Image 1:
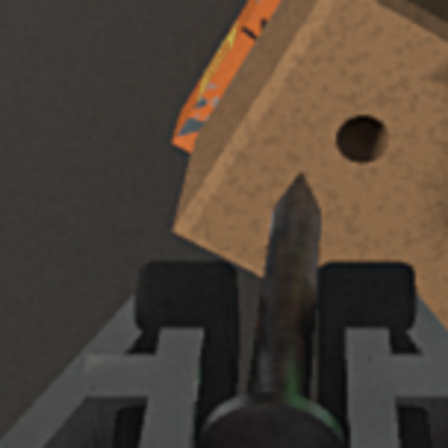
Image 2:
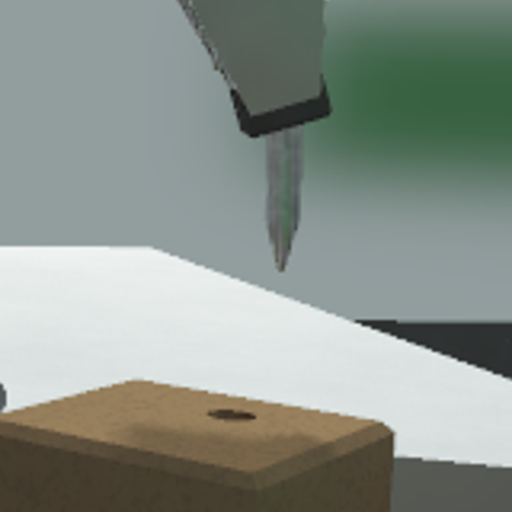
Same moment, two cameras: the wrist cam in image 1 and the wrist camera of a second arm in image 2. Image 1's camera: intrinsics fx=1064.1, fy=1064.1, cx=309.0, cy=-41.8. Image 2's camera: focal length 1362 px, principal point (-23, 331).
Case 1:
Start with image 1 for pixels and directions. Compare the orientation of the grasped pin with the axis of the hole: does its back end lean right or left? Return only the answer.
Left
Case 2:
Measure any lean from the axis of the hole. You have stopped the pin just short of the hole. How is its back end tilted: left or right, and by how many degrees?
Left, 2°
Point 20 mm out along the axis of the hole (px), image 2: (241, 251)
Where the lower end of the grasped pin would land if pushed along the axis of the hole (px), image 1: (304, 95)
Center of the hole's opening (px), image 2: (231, 415)
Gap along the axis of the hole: 17 mm
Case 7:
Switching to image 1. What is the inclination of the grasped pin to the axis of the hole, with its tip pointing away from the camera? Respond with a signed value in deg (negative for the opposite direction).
-2
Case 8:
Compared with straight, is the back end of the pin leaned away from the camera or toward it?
Away from the camera
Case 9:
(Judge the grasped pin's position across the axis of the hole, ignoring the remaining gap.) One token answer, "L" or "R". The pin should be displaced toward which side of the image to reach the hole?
R
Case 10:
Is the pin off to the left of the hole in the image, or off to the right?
It's off to the left.
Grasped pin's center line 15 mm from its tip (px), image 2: (284, 149)
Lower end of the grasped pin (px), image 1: (301, 175)
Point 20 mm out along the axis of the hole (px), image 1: (370, 242)
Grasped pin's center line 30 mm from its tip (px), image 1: (276, 416)
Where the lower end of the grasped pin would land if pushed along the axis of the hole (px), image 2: (272, 406)
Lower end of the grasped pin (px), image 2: (280, 271)
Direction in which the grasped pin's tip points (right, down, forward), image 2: [0.00, 0.99, 0.12]
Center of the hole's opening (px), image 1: (362, 139)
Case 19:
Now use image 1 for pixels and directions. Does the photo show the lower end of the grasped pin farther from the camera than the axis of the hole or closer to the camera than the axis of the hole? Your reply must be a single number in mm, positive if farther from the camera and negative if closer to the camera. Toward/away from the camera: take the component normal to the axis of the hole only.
-5
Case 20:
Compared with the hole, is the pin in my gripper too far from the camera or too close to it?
It's too close to the camera.
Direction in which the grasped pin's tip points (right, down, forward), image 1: [0.05, -0.35, 0.94]
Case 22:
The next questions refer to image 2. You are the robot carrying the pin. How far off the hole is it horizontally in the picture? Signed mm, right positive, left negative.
+5 mm
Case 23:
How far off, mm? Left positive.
-5 mm
